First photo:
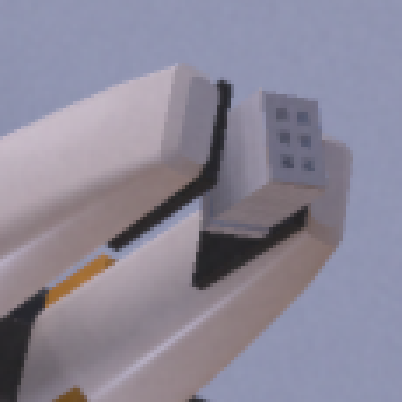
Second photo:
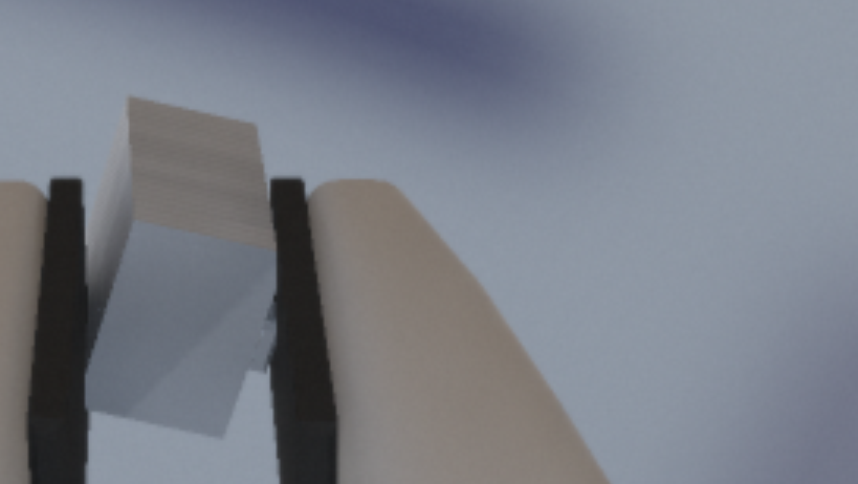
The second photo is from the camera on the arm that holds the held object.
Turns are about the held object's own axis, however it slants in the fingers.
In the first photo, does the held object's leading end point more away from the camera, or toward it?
toward

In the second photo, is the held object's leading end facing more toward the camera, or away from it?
away

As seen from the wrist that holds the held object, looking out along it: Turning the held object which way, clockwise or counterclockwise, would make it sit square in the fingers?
counterclockwise
